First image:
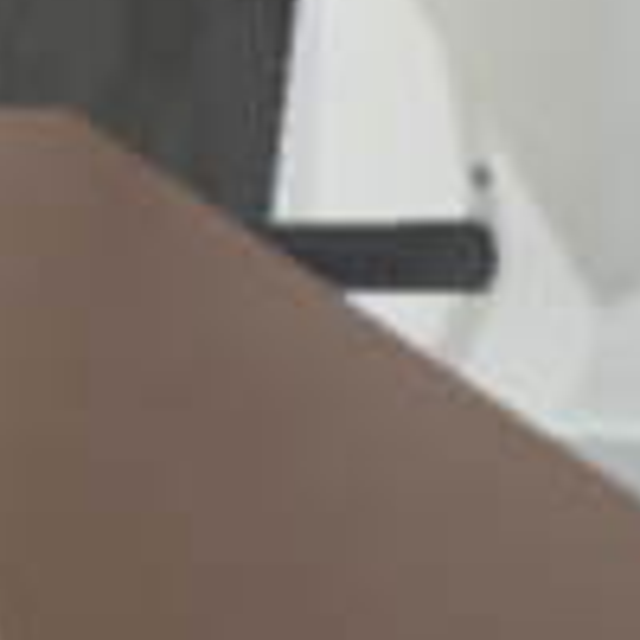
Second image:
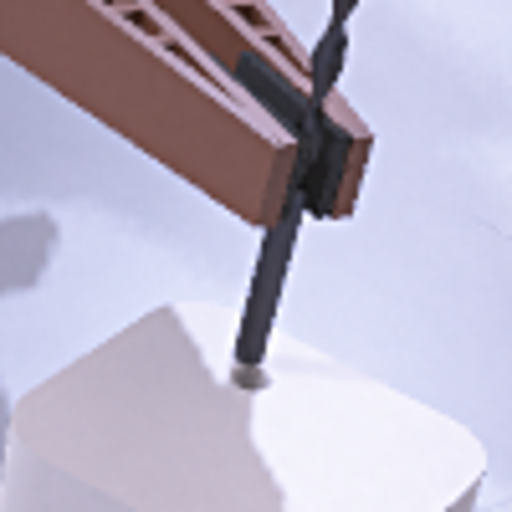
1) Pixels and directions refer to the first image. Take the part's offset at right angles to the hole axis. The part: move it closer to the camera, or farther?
Farther
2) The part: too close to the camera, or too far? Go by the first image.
Too close
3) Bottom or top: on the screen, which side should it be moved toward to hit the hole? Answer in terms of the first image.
top
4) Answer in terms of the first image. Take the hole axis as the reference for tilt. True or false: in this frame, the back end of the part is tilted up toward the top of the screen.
False
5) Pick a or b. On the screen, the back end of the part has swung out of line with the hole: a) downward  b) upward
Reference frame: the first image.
a
